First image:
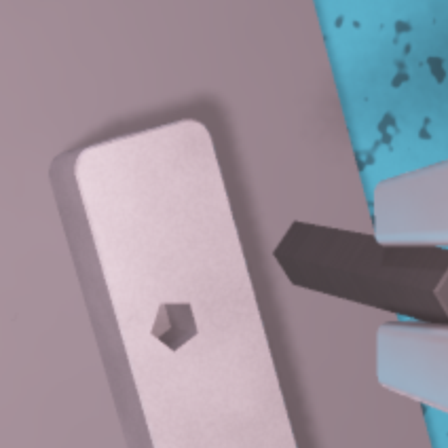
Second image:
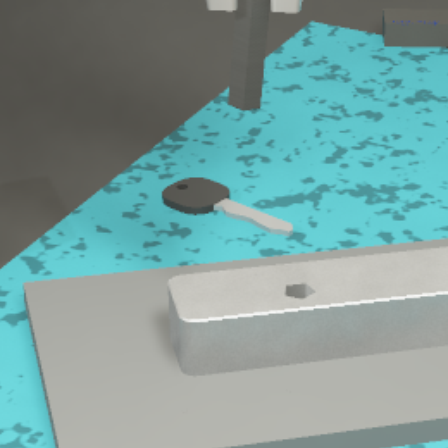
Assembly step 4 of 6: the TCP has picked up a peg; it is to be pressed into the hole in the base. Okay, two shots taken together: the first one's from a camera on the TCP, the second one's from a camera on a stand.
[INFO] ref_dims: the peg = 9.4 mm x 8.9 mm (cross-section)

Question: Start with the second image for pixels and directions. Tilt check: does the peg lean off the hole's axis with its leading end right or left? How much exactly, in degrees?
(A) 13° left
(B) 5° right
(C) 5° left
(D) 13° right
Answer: C
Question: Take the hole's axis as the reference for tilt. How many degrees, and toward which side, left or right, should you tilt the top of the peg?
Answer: 5 degrees, left
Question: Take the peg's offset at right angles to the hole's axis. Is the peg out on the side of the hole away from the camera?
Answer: No
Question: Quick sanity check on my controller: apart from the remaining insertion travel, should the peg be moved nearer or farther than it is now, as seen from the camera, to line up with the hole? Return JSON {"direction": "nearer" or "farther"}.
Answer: {"direction": "farther"}
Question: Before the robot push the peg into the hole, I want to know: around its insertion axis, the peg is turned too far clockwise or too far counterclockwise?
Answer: Too far clockwise
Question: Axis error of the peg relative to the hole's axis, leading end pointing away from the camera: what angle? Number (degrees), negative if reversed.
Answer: -1
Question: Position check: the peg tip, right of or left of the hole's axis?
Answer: left
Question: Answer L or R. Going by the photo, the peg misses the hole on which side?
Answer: L
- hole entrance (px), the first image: x=174, y=324
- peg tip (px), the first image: x=301, y=252
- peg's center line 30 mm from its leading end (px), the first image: x=412, y=277
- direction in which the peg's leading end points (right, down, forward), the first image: [-0.41, -0.08, 0.91]
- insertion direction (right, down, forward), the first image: [-0.38, 0.01, 0.93]
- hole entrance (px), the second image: x=299, y=291
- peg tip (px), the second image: x=244, y=104
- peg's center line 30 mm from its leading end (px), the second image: x=252, y=8
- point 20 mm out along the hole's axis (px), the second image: x=298, y=233
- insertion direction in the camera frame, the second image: [-0.08, 0.88, 0.48]
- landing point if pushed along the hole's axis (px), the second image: x=247, y=295
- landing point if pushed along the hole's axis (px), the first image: x=154, y=246
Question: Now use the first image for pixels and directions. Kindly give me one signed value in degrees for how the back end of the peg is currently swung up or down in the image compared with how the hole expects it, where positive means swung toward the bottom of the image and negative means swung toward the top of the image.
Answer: +5°
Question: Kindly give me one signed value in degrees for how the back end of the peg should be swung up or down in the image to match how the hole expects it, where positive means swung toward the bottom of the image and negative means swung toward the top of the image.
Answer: -5°
